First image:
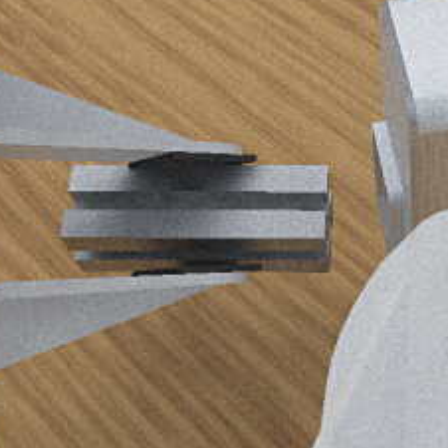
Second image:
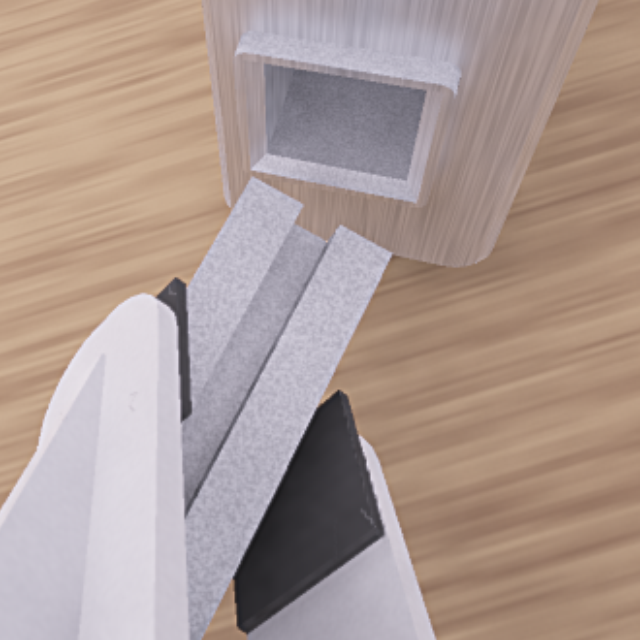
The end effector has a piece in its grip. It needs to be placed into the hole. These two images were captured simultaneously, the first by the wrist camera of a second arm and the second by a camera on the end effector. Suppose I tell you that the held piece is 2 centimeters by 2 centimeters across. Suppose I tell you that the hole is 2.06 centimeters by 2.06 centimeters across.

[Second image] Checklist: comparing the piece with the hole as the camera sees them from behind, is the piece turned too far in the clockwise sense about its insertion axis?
Yes

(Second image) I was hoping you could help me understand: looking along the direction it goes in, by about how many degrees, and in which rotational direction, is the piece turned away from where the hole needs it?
16° clockwise

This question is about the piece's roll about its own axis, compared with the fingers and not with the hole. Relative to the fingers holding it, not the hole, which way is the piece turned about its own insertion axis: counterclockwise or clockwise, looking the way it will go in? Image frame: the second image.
Counterclockwise

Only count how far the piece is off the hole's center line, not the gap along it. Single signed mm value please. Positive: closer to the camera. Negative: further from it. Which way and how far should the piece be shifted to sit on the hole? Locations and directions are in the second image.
7.2

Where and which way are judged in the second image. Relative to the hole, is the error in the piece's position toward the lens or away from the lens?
Away from the lens

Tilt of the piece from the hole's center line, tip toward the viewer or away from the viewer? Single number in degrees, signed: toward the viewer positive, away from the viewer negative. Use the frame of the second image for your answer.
1
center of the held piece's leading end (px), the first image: (329, 219)
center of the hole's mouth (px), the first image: (381, 196)
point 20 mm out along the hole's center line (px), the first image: (301, 207)
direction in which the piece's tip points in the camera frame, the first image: [1.00, 0.00, -0.01]
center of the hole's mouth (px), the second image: (335, 135)
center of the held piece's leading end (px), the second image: (300, 244)
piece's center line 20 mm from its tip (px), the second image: (234, 367)
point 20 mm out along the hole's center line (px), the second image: (298, 263)
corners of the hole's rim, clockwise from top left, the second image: (259, 72), (424, 100), (404, 192), (263, 164)
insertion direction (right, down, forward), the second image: [0.31, -0.87, 0.38]
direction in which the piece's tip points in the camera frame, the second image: [0.48, -0.81, 0.33]
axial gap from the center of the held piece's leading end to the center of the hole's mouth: 13.5 mm
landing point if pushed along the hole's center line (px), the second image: (324, 164)
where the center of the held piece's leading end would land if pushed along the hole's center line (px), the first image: (381, 212)
